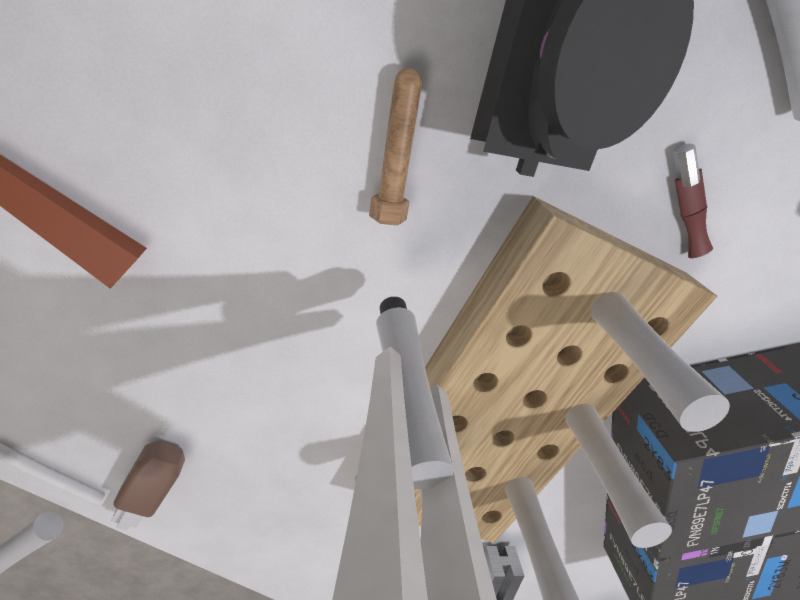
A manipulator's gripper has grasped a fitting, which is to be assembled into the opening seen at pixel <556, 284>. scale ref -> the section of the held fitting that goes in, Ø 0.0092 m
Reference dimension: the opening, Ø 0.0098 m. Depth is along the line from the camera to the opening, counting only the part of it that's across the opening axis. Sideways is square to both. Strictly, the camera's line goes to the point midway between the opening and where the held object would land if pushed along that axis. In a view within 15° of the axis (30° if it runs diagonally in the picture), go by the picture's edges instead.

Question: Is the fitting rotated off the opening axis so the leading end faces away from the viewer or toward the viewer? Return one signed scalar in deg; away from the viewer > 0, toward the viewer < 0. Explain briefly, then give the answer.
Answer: Leading end at x=392, y=305
50 mm back along its center line: x=418, y=431
If it were straight, that would be at x=409, y=408
The difference has a component of 28.0 px away from the viewer
At about 2.91 px/mm, that's 28.0 / 2.91 = 9.6 mm
Its rear end leans asin(9.6 / 50) = 11° that way, so its leading end points toward the viewer
=> -11
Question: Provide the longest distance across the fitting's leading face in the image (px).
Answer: 25 px
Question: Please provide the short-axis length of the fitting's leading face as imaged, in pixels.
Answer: 19 px
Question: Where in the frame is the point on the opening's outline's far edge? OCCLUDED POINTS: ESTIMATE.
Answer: x=560, y=295
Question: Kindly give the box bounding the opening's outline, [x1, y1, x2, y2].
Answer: [542, 272, 570, 296]
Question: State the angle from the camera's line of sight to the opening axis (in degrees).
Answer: 37°
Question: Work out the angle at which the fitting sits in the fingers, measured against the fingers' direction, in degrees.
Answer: 10°
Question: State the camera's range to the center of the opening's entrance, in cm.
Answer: 17.6 cm
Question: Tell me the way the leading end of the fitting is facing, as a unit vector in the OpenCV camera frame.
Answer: [-0.15, -0.66, 0.74]
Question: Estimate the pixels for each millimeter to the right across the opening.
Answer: 3.0
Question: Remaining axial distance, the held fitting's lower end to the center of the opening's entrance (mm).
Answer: 1.0 mm
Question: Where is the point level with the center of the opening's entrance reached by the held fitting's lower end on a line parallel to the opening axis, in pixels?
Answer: x=392, y=304
